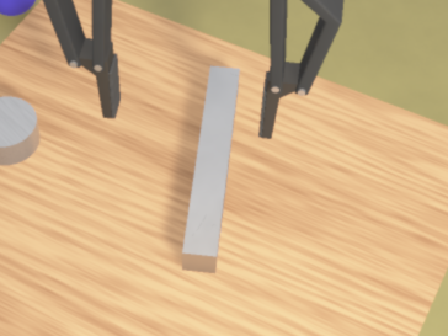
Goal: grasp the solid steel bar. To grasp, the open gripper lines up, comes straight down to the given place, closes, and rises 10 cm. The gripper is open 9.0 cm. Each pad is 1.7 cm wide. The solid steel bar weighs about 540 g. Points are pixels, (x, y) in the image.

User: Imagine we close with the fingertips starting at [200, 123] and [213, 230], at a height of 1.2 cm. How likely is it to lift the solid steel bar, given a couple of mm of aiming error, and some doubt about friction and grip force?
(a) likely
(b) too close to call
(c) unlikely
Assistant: c
